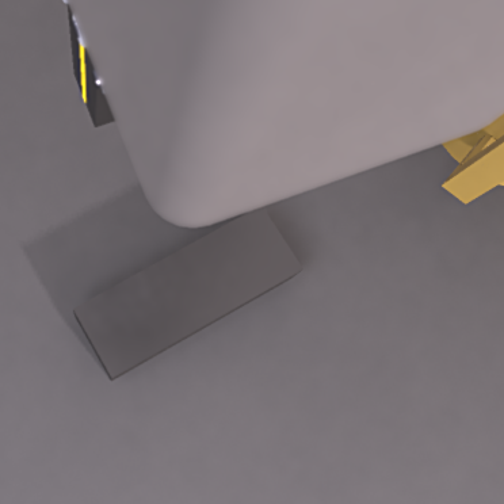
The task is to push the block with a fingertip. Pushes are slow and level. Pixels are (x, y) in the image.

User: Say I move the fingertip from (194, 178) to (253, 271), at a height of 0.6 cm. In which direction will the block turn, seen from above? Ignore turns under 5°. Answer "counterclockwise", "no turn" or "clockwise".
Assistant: clockwise
